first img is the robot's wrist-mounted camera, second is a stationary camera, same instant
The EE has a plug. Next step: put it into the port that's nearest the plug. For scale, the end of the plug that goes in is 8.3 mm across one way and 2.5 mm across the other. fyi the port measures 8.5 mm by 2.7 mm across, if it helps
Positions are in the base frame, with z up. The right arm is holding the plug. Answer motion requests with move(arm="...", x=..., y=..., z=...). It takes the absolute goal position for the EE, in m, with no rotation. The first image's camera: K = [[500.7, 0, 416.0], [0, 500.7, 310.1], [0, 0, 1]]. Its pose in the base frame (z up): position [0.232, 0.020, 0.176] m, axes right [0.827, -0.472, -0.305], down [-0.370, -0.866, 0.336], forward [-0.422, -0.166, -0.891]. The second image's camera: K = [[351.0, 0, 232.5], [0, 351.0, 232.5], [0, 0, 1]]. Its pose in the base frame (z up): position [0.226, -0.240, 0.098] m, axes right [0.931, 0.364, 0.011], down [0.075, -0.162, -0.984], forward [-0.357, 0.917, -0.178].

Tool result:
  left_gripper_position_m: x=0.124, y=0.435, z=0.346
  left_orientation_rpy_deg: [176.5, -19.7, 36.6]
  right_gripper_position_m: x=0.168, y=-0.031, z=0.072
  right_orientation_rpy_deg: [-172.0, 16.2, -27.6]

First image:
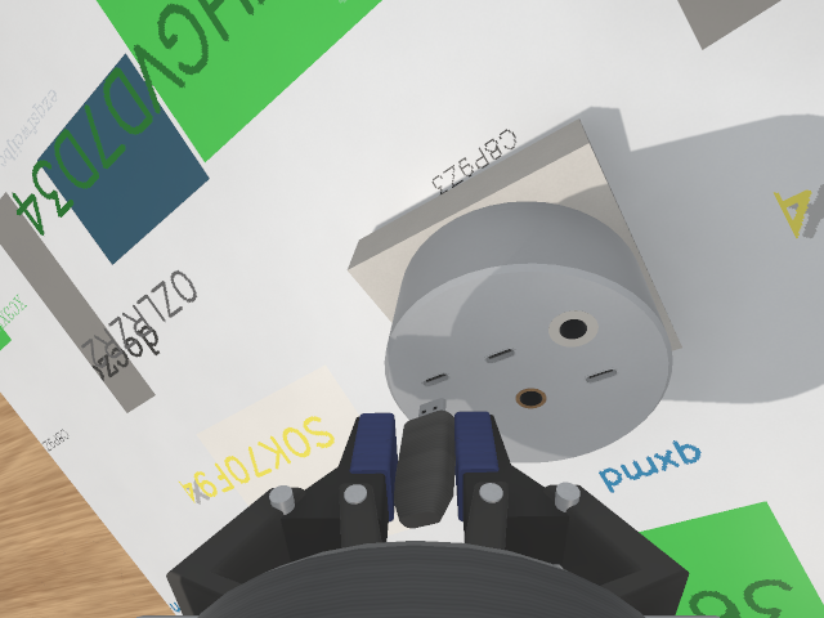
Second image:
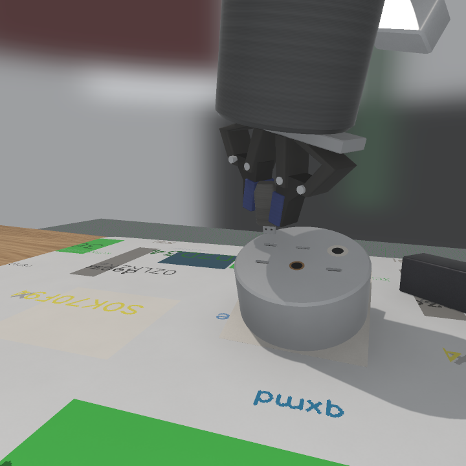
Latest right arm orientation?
[-172.0, 16.2, -27.6]
